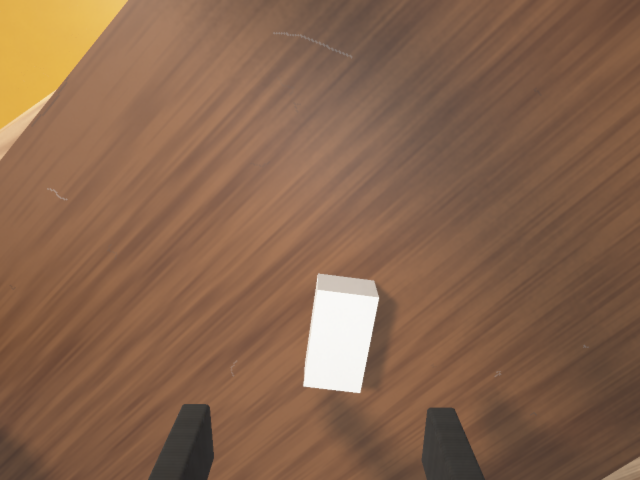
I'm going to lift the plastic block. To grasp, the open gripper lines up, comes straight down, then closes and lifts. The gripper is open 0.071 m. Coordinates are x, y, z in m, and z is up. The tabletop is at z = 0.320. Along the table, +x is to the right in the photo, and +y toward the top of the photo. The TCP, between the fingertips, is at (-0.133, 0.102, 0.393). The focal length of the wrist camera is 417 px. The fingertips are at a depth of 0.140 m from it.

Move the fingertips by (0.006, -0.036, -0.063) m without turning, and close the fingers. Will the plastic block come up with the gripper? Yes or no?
No
